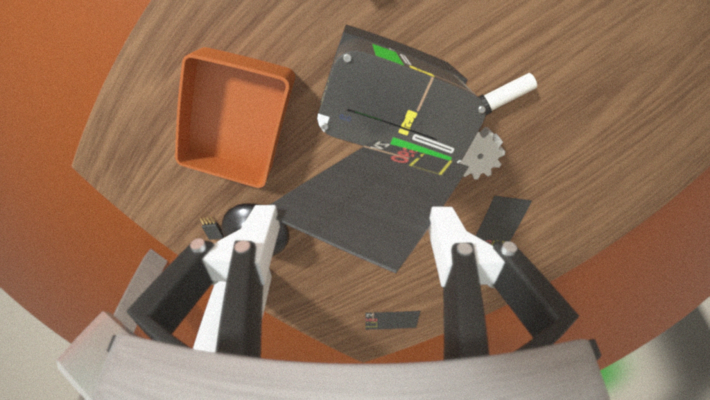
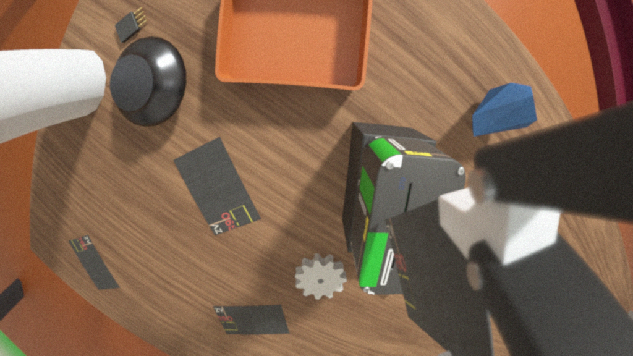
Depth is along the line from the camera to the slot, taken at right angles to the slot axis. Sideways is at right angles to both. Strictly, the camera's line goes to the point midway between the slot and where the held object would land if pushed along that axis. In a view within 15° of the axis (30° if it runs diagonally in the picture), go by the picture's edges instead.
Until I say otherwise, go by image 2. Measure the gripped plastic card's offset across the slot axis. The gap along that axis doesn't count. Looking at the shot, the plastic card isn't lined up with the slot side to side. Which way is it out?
Left

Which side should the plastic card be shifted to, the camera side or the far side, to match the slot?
The camera side, 10 mm.

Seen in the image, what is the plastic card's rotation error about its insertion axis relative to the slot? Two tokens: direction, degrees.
anticlockwise 18

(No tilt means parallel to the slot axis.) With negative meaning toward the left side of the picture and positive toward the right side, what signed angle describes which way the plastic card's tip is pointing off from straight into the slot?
-13°

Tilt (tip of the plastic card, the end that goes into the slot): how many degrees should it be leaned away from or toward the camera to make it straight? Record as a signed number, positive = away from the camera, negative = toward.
-30°
